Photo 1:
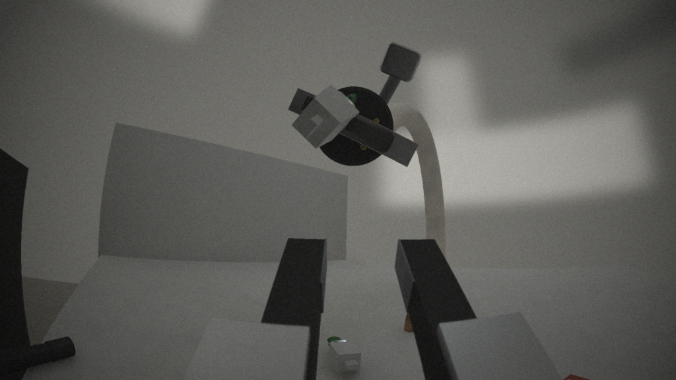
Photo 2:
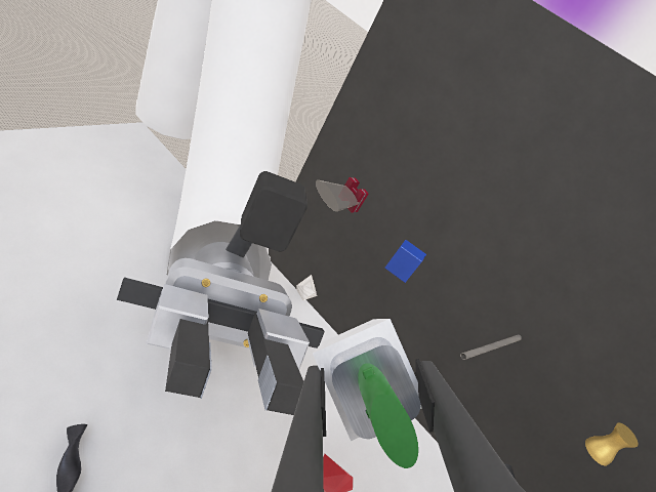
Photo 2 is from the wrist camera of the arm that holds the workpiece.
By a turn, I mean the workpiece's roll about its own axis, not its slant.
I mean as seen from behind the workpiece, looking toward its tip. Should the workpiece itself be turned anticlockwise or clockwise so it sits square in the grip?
Clockwise

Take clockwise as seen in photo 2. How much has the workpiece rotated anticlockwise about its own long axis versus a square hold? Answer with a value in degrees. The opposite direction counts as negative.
21

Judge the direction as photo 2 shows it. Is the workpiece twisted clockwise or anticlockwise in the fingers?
Anticlockwise
